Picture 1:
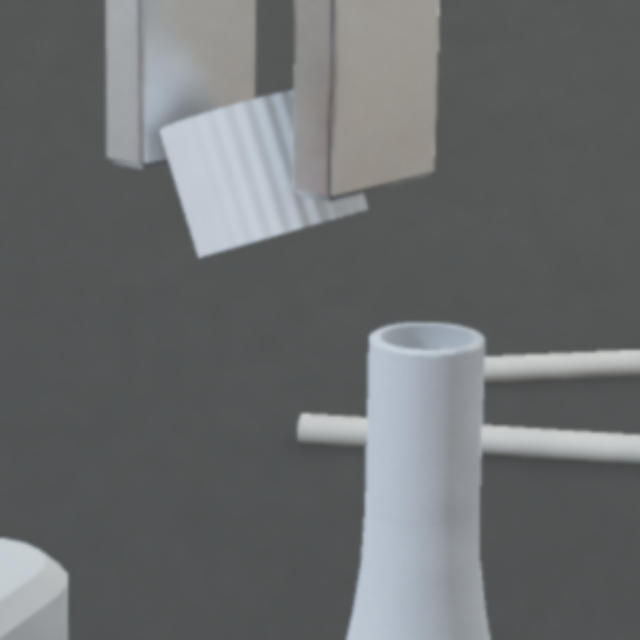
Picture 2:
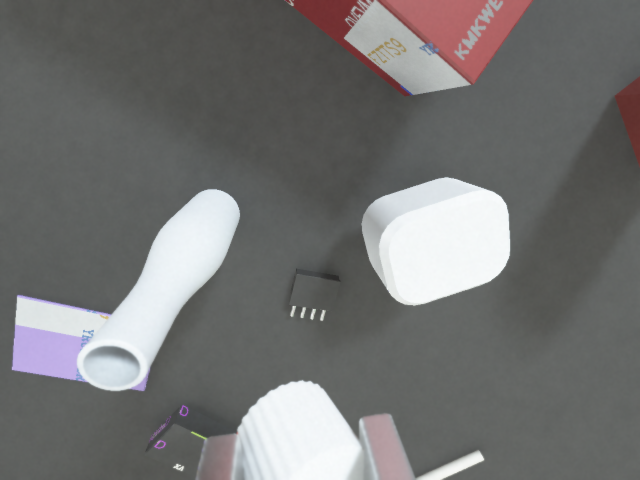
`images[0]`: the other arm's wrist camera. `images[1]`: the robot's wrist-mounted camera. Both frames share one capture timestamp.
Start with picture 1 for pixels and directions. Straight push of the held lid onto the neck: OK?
No. Swing the held lid's tail end 18 degrees to the right and 12 degrees toward the viewer, pivoting on its leading end. Shift the held lid 14 mm to the right and 27 mm toward the viewer. Then guide it straight on.
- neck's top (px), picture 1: [427, 337]
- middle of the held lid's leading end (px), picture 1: [284, 233]
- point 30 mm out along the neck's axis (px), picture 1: [437, 15]
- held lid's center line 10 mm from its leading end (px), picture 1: [256, 140]
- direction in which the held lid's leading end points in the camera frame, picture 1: [0.27, 0.96, 0.08]
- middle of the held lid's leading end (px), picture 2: [284, 423]
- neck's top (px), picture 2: [112, 366]
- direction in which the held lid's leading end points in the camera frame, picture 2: [-0.48, -0.30, 0.83]
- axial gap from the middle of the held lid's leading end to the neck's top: 3 mm
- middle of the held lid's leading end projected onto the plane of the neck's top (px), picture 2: [284, 407]
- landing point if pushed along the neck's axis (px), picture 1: [283, 264]
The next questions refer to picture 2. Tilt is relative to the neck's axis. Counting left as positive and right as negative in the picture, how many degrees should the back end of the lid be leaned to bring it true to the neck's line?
20°
